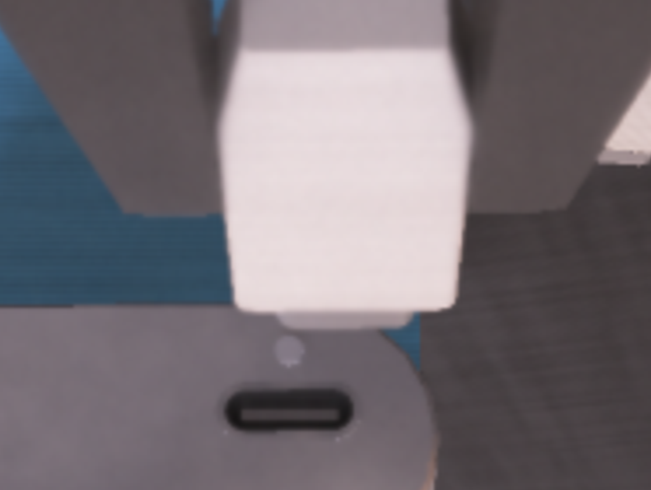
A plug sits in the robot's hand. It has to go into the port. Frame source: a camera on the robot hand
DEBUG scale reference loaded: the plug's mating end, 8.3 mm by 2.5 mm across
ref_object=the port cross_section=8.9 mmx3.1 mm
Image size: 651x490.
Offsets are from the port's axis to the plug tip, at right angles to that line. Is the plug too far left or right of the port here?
right

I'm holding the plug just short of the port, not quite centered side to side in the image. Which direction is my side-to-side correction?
Leftward.

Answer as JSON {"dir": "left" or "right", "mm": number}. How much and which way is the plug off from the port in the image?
{"dir": "right", "mm": 3.9}

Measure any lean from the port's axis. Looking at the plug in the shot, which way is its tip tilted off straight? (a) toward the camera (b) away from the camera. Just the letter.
a

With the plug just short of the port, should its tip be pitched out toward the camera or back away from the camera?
Back away from the camera
